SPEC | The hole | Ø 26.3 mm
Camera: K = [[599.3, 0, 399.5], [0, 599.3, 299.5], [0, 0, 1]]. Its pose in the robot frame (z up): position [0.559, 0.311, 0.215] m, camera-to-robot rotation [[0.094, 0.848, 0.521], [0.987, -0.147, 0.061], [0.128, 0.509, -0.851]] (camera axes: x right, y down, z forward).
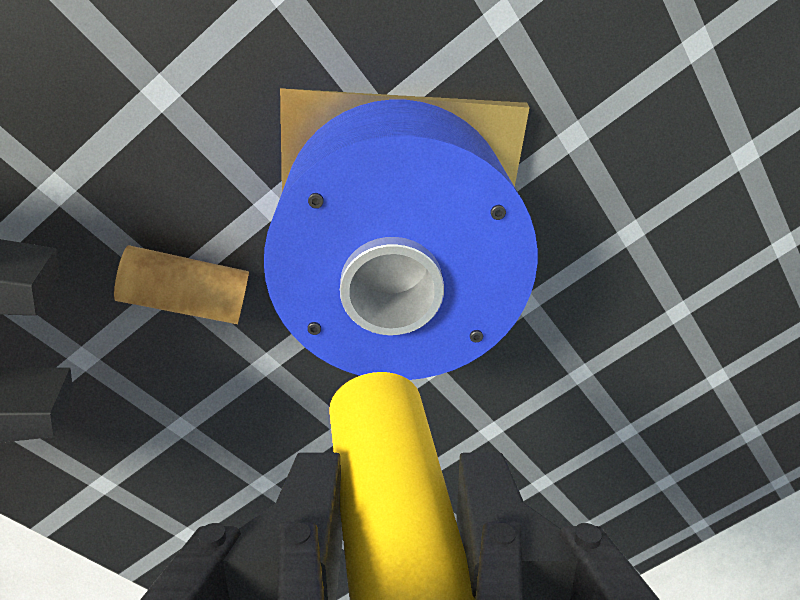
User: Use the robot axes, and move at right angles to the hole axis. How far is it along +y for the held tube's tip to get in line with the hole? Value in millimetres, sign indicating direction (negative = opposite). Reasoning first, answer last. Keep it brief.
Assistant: Move right ≈ 5.5 mm, along [0.09, 0.99, 0.09]
Move farther from the camera ≈ -10.9 mm, along [1.00, -0.09, 0.01]
y: 5.5 × 0.99 + -10.9 × -0.09 = 6.4 mm
Answer: 6.4
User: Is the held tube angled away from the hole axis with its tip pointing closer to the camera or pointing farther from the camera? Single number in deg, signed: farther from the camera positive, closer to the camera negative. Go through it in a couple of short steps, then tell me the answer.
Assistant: Tip at [375, 407]
30 mm back along its center line: [394, 504]
If it were straight, that would be at [375, 498]
The difference has a component of 7.3 px farther from the camera
At about 3.18 px/mm, that's 7.3 / 3.18 = 2.3 mm
Its tail end leans asin(2.3 / 30) = 4° that way, so its tip points closer to the camera
Answer: -4
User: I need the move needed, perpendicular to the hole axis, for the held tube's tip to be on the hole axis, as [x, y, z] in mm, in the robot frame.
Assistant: [-10.4, 6.4, 0.4]
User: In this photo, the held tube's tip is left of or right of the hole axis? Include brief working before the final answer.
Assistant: Tip at [375, 407], hole at [392, 292]
Gap along the axis ≈ 40.4 mm
Pushed straight in, it lands at [375, 322]
Its miss has a component of 17.7 px left
Scale that way ≈ 3.2 px/mm
Offset = 17.7 / 3.2 = 5.5 mm
Answer: Left
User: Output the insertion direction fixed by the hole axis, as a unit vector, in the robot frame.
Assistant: [0.02, 0.09, -1.00]
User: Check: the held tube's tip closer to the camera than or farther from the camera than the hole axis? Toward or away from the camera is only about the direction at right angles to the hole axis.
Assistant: Farther
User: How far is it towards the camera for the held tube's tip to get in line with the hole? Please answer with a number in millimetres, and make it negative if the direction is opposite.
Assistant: 10.9
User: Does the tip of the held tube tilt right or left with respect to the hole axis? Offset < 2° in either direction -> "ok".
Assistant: Left
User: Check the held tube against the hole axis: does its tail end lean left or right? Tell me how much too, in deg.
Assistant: Right, 8°
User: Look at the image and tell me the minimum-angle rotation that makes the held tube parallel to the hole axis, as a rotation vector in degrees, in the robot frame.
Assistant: [7, -5, 0]
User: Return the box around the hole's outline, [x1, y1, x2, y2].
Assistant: [349, 254, 434, 328]
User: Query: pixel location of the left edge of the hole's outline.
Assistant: [349, 293]
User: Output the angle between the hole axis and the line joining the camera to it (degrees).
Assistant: 30°
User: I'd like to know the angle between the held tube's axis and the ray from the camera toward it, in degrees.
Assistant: 45°
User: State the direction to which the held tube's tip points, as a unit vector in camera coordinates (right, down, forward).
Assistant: [-0.17, -0.56, 0.81]
